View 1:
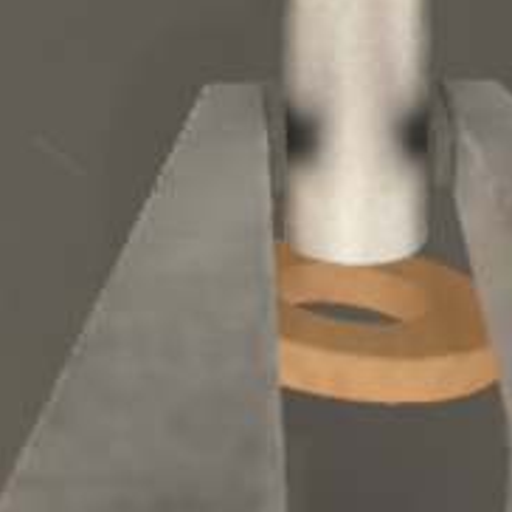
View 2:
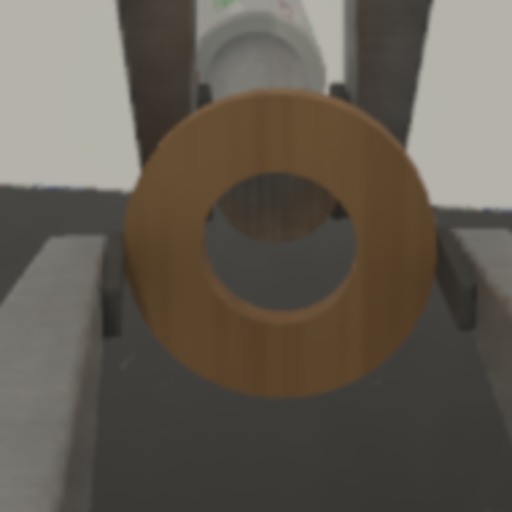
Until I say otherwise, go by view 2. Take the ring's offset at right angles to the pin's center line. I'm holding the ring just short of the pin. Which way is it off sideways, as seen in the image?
Left.
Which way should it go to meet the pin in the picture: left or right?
Right
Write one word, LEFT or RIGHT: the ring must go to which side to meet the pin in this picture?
RIGHT
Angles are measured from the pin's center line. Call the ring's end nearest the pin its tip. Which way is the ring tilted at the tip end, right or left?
Right
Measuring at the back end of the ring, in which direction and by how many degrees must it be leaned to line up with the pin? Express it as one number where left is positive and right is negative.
-6.4°
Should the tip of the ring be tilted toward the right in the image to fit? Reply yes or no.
no
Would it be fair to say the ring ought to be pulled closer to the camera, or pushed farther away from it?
pulled
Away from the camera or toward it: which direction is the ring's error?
Away from the camera.
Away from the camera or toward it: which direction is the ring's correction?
Toward the camera.
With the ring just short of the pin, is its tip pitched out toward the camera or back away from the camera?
Back away from the camera
